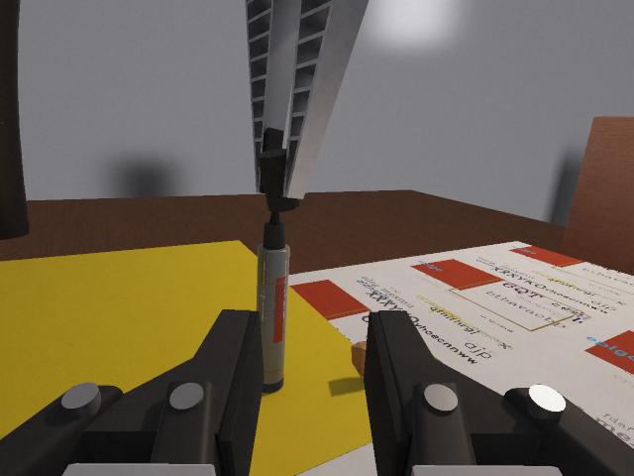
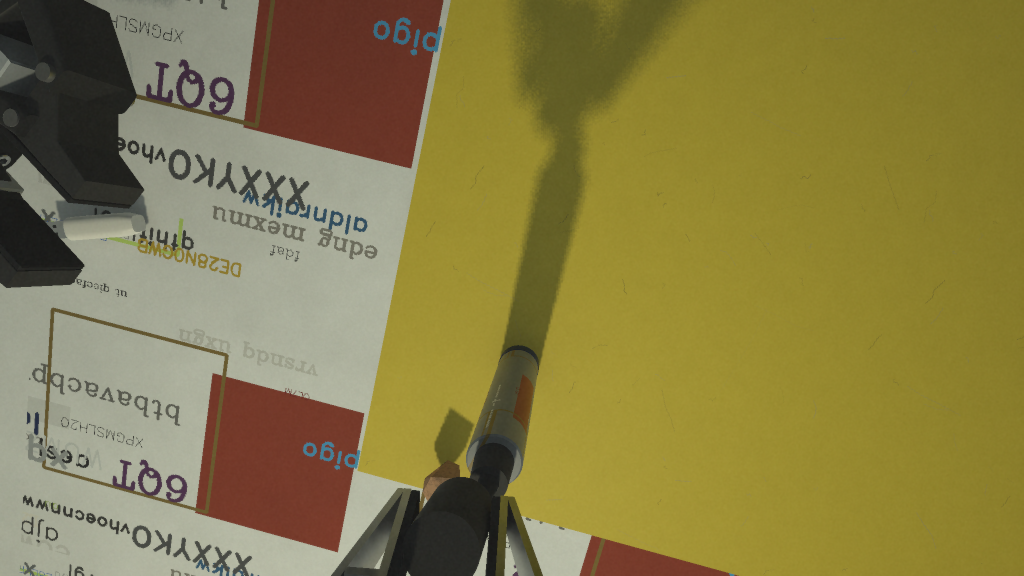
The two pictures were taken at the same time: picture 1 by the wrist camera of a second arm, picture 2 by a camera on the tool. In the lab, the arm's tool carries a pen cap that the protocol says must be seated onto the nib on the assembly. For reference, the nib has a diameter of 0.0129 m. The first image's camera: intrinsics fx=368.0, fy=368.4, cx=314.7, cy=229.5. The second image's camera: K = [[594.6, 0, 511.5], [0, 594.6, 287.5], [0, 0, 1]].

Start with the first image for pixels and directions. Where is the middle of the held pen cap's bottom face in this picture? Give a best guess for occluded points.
(284, 206)
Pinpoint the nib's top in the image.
(275, 208)
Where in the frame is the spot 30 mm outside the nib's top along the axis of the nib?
(277, 154)
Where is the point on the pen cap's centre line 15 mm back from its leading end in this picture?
(279, 180)
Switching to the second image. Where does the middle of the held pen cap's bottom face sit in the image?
(461, 509)
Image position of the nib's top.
(484, 500)
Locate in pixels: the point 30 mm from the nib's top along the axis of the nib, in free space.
(465, 572)
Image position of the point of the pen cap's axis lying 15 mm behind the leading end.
(452, 528)
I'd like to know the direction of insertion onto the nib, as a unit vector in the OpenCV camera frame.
[0.10, -0.21, 0.97]
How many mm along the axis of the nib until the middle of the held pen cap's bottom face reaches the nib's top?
2.4 mm
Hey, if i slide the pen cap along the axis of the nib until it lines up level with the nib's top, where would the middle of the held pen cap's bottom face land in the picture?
(463, 504)
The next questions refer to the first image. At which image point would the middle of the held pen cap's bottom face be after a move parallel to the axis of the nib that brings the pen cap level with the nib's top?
(284, 210)
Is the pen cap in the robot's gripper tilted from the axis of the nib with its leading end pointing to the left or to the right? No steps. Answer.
Right
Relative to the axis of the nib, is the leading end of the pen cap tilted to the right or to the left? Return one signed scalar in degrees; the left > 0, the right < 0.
-12
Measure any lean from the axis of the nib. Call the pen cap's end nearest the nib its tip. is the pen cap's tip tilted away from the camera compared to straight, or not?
yes
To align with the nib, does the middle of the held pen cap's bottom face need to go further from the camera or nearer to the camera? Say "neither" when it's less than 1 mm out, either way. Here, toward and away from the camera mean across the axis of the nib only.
Further
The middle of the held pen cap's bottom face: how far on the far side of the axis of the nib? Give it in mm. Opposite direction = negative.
-3.7
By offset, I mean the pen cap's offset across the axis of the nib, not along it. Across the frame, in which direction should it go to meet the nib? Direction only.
left
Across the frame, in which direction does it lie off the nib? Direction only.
right
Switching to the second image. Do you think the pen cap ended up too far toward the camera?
No
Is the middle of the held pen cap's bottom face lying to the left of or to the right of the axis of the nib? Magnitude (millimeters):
5.3 mm left
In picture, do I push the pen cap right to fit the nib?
Yes
